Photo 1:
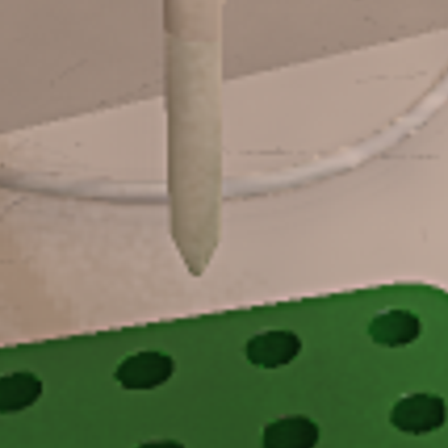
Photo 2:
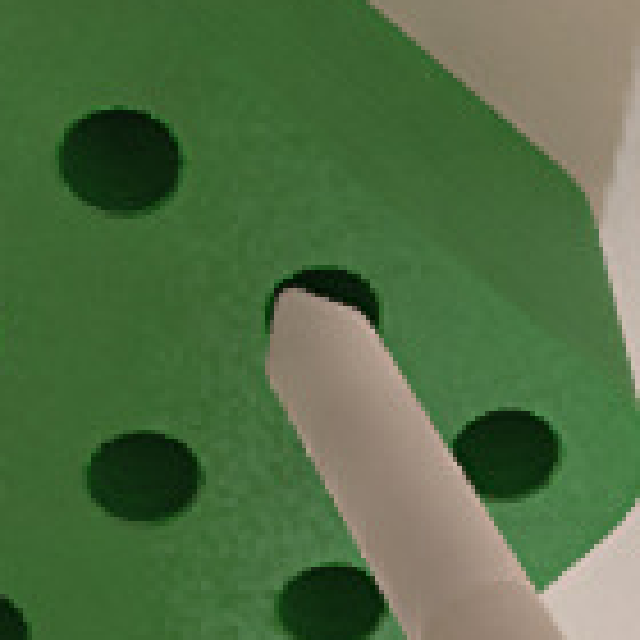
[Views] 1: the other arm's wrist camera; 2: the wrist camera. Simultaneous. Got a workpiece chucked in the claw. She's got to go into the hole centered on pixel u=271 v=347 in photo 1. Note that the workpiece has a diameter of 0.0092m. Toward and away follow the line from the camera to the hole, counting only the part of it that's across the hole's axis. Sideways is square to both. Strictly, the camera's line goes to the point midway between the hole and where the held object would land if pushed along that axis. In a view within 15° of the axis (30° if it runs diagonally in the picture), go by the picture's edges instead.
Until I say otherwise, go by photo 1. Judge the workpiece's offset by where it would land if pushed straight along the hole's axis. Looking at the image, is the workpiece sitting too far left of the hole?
Yes

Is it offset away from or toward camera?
Away

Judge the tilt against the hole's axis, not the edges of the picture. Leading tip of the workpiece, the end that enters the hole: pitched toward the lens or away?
Toward the lens

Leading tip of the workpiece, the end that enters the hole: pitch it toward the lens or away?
Away

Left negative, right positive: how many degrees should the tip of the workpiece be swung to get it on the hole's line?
14°
